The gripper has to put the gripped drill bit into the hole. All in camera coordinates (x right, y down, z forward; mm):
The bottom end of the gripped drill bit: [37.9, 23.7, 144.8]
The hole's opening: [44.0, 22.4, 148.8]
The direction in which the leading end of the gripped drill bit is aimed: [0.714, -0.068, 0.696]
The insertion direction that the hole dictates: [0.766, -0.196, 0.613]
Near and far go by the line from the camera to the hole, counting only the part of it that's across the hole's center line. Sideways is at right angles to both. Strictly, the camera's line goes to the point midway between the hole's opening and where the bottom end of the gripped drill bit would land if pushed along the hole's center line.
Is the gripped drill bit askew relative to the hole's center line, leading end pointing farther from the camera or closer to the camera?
farther
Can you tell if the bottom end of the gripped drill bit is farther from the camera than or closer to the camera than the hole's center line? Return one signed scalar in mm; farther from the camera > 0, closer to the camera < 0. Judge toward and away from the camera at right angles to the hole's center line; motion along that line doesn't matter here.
0.5
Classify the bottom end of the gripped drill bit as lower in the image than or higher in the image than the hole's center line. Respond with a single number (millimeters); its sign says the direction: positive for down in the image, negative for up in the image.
-0.5
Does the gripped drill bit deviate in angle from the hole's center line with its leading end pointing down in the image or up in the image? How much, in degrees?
down, 3.9 degrees
